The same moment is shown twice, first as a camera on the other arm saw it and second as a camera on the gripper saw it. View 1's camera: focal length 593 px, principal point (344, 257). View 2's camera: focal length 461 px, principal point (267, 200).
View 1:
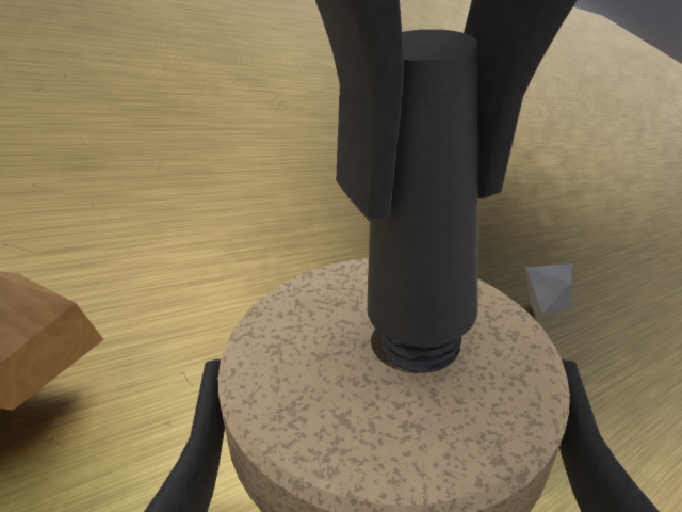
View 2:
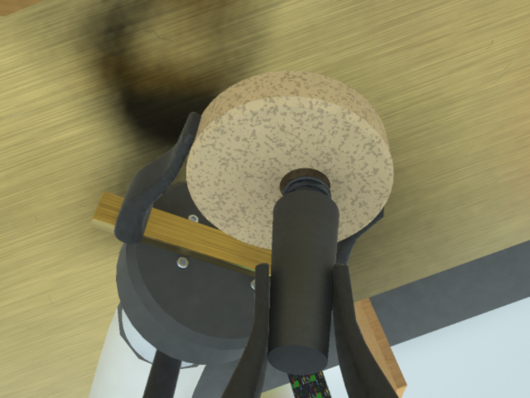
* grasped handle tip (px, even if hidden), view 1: (421, 345)
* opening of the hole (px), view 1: (411, 342)
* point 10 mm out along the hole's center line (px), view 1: (415, 304)
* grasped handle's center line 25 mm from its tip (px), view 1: (422, 242)
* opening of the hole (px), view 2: (304, 187)
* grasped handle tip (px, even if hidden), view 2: (307, 193)
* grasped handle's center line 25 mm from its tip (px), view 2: (303, 251)
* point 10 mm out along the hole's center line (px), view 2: (305, 209)
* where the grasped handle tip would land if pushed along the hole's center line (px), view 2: (307, 191)
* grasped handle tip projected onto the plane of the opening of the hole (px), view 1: (420, 347)

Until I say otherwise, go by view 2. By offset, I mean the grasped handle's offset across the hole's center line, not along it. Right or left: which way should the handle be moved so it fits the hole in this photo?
left

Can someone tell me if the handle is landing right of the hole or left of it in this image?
It's landing right of it.

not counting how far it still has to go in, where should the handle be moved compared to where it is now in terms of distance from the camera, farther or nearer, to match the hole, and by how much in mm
nearer, 2 mm

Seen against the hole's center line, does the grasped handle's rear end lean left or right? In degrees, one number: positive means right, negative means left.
-3

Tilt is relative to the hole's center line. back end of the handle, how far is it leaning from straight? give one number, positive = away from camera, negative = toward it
-2°

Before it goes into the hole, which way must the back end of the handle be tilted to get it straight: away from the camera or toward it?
The back end must be tilted 2° away from the camera.
